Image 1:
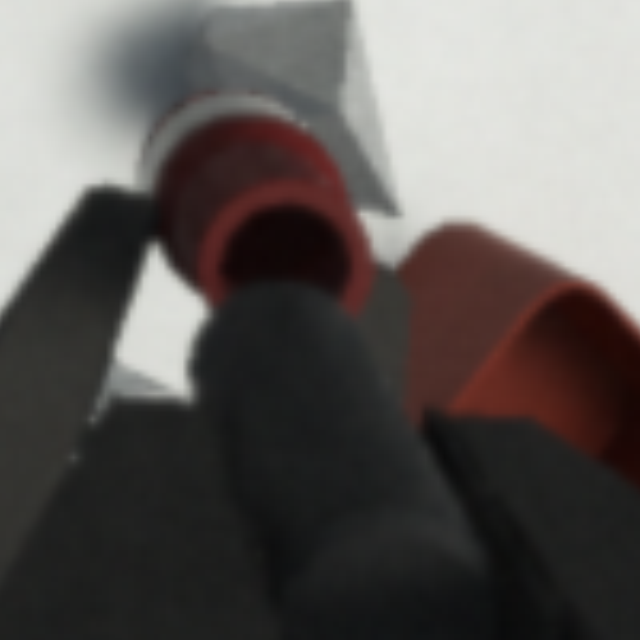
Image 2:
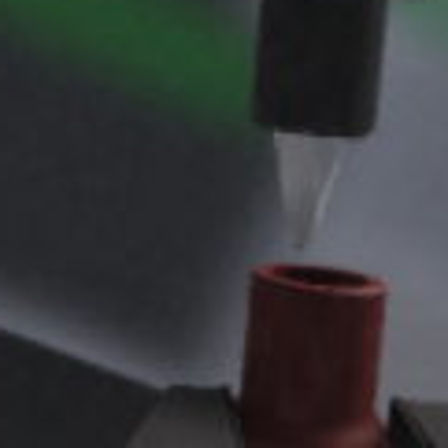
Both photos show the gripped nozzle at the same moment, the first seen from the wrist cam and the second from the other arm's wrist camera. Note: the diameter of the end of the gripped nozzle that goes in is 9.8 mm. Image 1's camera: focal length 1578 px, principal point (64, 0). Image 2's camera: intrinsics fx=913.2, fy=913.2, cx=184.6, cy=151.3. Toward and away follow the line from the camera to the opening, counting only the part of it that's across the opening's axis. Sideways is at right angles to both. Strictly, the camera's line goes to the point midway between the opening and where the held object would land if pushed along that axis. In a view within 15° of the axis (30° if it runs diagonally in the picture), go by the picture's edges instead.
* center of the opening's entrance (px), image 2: (318, 276)
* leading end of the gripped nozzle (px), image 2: (300, 249)
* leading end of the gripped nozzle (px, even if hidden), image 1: (250, 300)
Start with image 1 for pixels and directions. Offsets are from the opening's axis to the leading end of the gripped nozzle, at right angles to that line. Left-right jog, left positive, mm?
-4.7 mm
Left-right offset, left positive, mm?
4.7 mm
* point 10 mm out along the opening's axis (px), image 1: (305, 298)
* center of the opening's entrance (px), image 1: (285, 267)
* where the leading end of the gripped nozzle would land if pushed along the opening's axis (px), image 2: (297, 278)
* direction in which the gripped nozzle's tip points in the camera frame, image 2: [-0.08, 0.99, 0.11]
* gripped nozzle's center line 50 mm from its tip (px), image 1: (355, 567)
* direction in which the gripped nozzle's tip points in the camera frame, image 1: [-0.03, -0.18, 0.98]
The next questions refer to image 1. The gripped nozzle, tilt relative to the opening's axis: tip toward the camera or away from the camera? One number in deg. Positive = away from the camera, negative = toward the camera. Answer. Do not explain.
-2
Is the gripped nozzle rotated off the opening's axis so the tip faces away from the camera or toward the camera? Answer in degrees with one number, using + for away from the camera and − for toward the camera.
-2
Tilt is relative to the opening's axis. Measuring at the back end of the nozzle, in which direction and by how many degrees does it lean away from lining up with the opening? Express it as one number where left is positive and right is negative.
+3°
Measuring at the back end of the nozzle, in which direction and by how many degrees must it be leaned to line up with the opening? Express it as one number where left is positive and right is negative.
-3°
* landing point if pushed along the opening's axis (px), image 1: (243, 287)
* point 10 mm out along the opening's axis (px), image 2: (325, 202)
